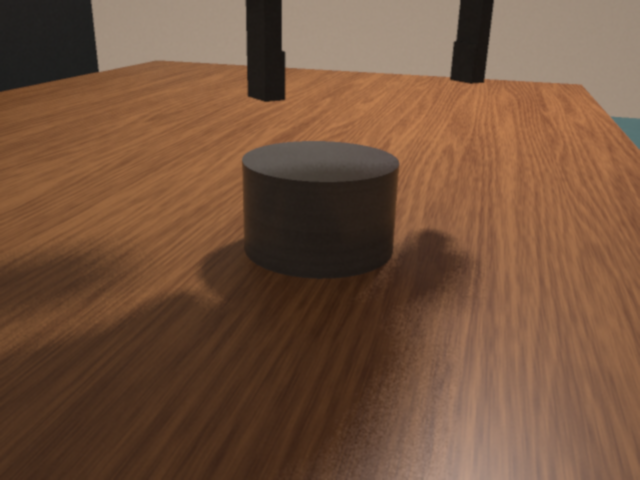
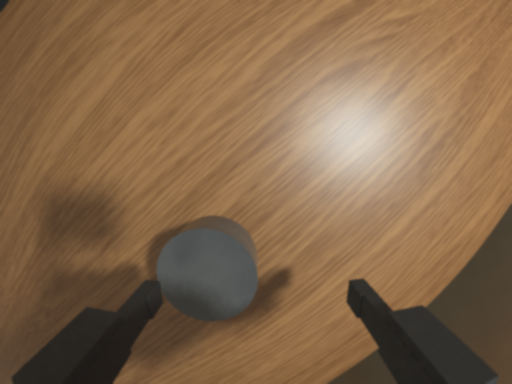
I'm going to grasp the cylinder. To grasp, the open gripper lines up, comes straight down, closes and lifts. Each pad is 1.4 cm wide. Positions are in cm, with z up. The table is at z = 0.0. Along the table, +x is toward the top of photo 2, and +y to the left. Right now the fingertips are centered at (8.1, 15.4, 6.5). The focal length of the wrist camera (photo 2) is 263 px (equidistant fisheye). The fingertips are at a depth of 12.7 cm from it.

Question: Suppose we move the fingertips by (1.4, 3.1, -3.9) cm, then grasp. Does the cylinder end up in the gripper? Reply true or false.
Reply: true

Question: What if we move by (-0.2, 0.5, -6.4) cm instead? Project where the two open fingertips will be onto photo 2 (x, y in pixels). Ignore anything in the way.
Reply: (183, 255) and (313, 255)

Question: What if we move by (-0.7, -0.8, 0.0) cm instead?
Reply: (178, 305) and (359, 301)
